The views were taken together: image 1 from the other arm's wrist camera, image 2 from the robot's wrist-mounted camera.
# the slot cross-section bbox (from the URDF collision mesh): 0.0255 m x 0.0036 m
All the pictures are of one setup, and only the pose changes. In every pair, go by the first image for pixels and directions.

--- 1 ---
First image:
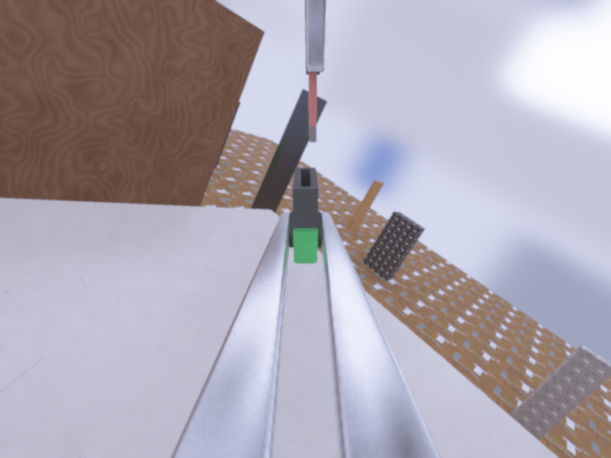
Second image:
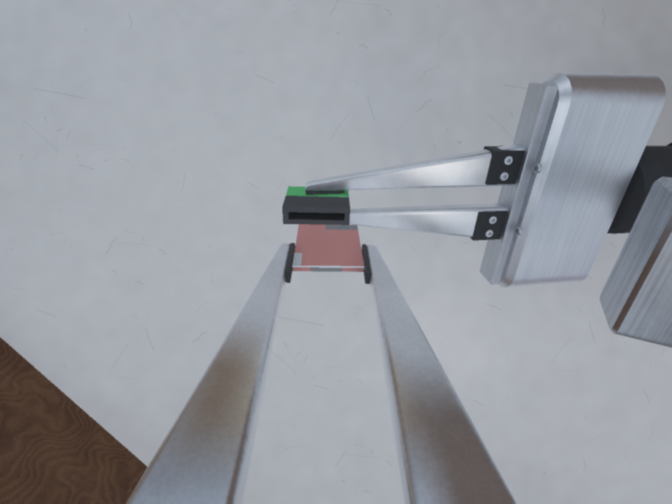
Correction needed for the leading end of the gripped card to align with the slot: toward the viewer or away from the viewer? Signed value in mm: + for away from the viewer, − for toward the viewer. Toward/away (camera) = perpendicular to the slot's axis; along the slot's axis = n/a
5.4

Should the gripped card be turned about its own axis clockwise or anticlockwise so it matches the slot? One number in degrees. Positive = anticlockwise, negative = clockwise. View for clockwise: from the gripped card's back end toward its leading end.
0

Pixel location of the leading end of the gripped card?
(312, 136)

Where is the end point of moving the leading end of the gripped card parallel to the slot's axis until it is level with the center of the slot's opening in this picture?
(312, 180)

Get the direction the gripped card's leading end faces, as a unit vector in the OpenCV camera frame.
[0.01, 0.91, 0.41]

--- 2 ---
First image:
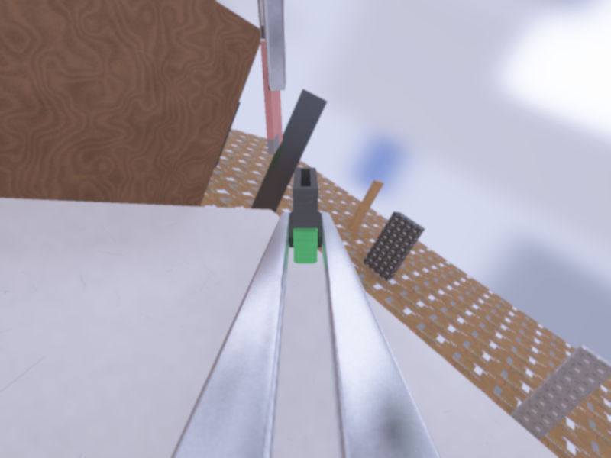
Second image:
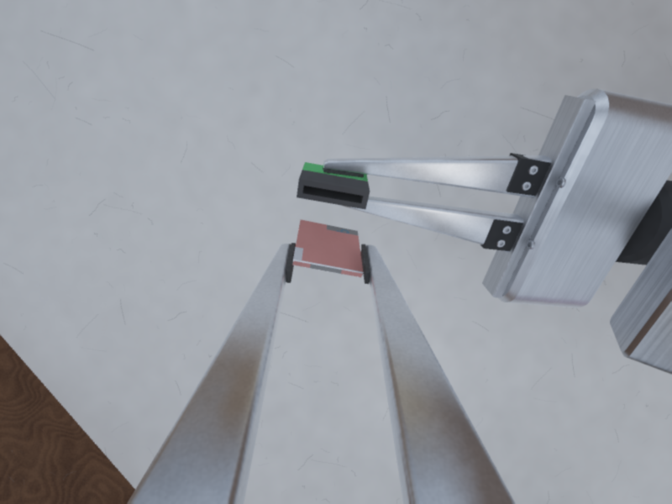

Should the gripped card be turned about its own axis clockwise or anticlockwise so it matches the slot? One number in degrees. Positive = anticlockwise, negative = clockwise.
3

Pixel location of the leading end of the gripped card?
(276, 146)

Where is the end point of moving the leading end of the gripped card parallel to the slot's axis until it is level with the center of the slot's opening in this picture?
(277, 177)

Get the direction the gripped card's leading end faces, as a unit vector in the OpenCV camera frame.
[0.02, 0.90, 0.43]

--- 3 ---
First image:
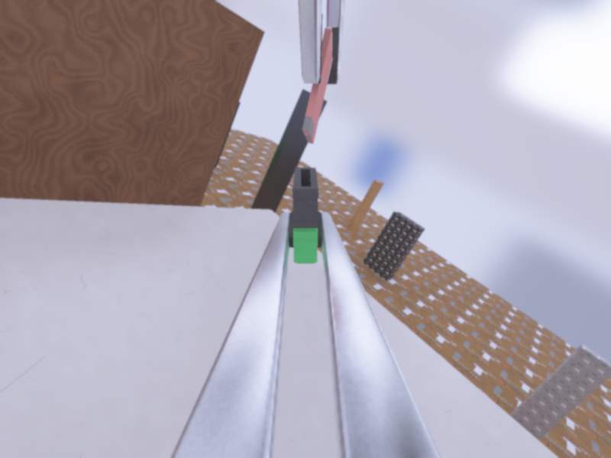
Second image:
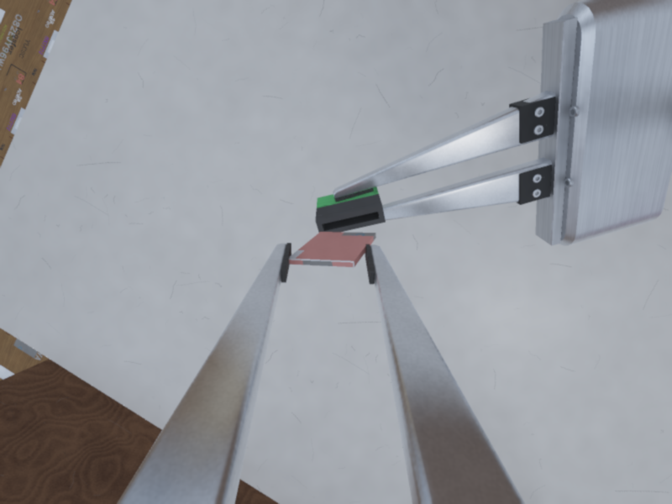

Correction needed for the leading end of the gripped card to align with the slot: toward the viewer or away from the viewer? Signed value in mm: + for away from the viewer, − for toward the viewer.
-1.7

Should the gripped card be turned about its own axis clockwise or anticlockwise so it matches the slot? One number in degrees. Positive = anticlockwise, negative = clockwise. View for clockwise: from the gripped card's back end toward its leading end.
7

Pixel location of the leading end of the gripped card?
(308, 137)

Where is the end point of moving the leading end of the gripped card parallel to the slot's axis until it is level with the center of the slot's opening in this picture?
(308, 175)

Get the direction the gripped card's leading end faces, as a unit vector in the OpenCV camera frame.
[-0.22, 0.97, 0.11]

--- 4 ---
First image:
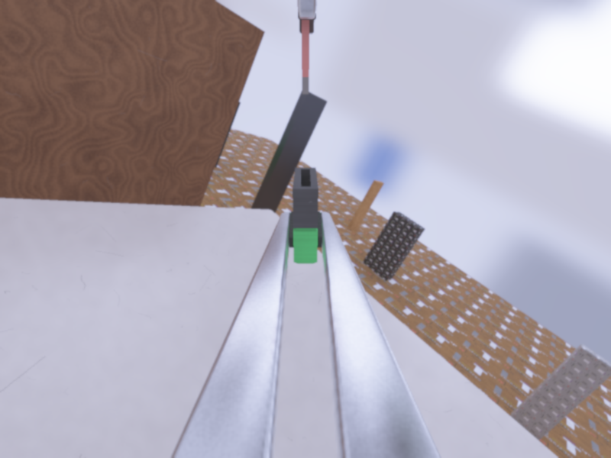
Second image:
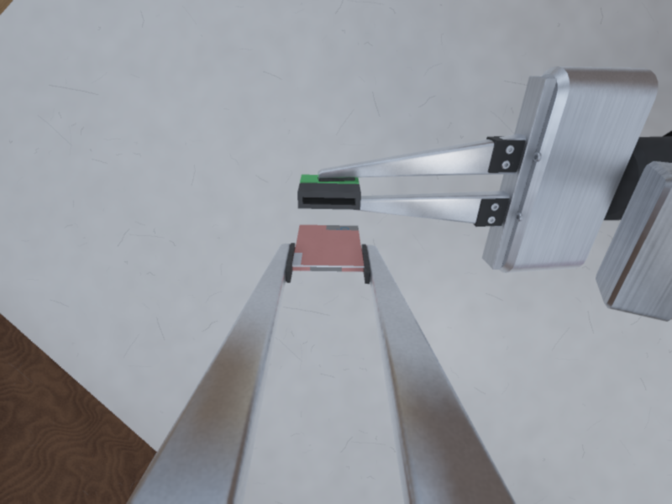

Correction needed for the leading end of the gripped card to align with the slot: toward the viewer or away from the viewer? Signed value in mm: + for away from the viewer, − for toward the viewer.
0.0

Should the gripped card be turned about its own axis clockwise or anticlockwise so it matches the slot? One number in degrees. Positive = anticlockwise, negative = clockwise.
0

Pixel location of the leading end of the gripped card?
(305, 93)

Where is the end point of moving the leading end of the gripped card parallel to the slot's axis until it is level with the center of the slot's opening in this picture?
(305, 176)

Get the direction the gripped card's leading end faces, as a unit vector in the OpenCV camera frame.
[0.00, 0.92, 0.40]

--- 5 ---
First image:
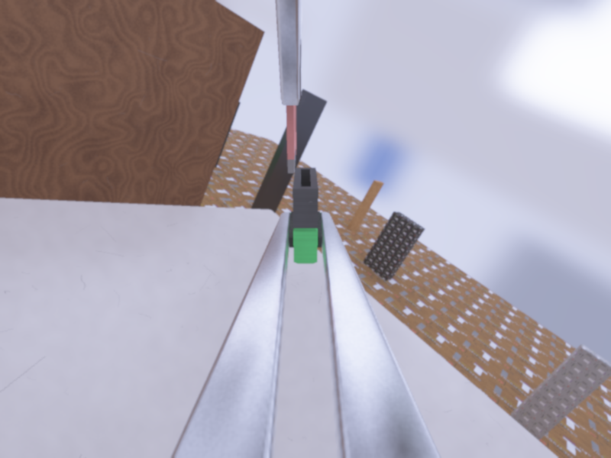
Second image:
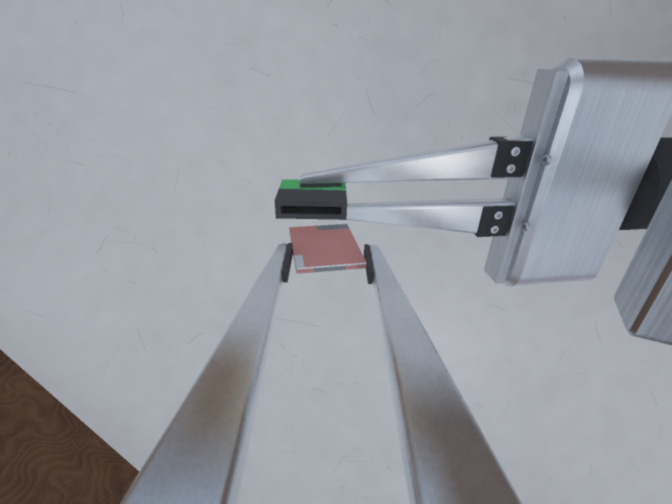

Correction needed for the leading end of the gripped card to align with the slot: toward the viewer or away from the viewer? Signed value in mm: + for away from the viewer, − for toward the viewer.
3.3

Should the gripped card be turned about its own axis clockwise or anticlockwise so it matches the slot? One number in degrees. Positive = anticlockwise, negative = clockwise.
0

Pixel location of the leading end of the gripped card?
(292, 159)

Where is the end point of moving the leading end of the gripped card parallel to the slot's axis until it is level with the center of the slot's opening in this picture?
(292, 179)

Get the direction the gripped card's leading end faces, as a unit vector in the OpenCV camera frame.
[0.00, 0.83, 0.55]
